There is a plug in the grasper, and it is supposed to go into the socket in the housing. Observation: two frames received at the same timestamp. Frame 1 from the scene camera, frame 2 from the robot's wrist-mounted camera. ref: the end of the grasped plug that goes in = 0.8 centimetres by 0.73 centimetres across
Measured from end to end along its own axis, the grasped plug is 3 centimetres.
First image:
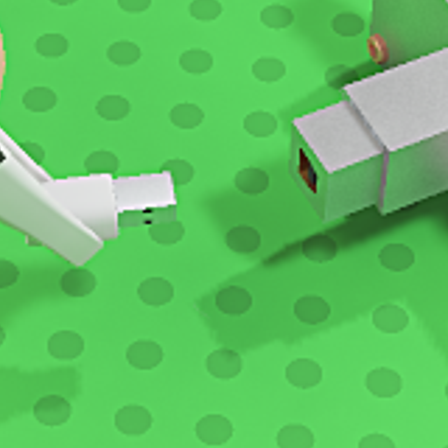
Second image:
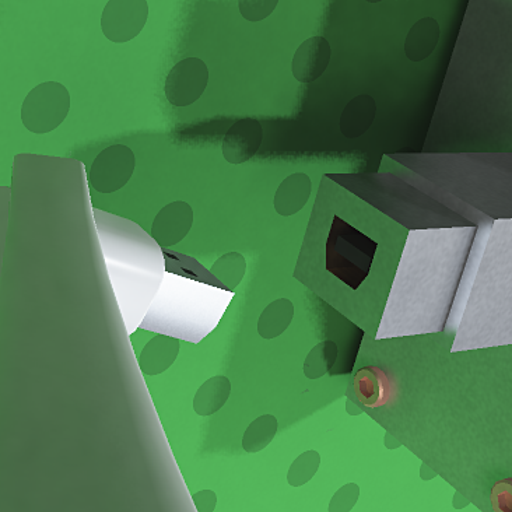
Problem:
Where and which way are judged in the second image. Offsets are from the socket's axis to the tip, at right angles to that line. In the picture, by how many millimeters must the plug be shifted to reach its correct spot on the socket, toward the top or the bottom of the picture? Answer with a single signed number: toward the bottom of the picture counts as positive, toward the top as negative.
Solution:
-4 mm

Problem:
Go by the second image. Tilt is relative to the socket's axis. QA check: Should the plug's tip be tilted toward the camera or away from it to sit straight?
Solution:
The tip should be tilted 9° toward the camera.

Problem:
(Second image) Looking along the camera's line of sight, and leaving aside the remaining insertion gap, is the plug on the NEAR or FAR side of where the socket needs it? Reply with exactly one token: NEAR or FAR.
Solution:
NEAR

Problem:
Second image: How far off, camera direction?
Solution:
7 mm too close to the camera.

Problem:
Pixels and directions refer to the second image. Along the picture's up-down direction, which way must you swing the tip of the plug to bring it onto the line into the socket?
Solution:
Upward
